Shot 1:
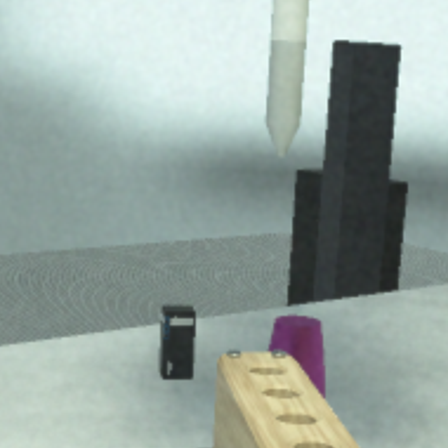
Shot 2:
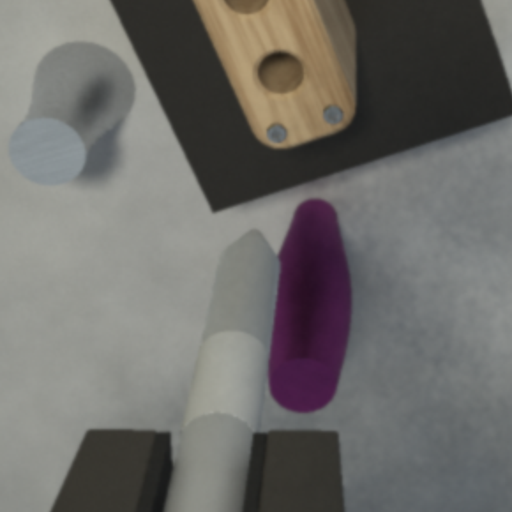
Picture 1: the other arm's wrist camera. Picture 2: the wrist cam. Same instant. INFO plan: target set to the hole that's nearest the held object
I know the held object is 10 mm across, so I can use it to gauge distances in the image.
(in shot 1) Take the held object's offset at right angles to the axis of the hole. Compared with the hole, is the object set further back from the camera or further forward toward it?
Further back
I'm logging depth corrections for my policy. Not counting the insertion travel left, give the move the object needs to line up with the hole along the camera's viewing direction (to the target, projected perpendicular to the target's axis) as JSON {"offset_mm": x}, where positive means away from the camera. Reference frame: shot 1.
{"offset_mm": -1}
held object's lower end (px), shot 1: (280, 155)
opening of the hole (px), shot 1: (266, 368)
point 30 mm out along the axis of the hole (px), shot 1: (273, 270)
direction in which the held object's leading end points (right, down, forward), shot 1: [-0.05, 0.97, 0.25]
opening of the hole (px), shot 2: (280, 75)
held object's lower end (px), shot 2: (254, 235)
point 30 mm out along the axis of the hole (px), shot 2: (269, 137)
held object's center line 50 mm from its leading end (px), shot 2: (215, 461)
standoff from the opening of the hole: 63 mm
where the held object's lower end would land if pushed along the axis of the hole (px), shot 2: (281, 79)
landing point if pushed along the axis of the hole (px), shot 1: (267, 367)
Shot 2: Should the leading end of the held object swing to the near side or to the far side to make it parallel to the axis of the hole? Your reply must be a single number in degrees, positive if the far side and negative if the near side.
0
